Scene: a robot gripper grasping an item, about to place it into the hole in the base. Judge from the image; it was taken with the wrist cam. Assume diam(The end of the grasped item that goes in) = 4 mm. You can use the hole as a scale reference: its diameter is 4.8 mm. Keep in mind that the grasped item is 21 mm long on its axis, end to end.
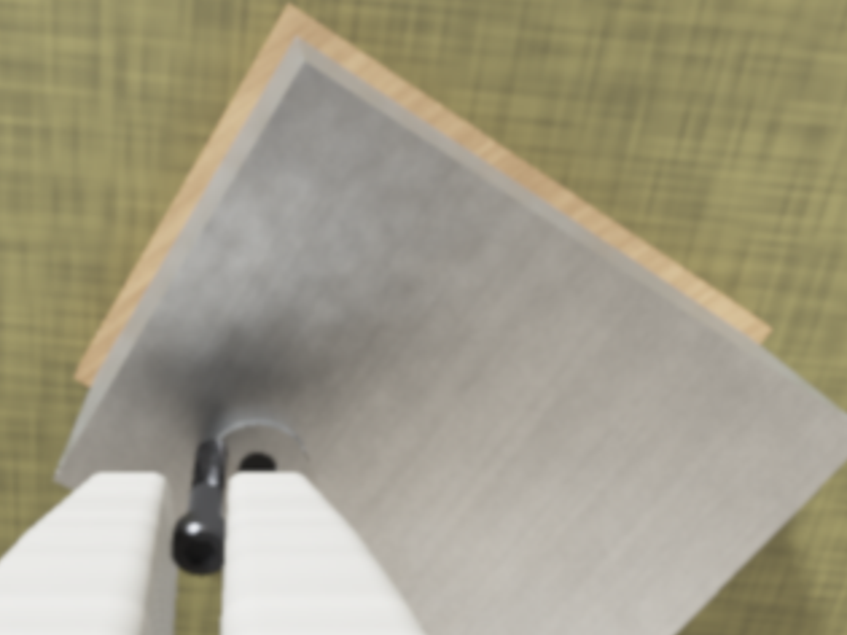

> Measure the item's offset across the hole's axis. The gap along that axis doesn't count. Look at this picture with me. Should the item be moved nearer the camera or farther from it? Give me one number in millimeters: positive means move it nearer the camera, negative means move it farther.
-1.9 mm
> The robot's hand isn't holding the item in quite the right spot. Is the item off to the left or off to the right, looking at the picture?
It's off to the left.
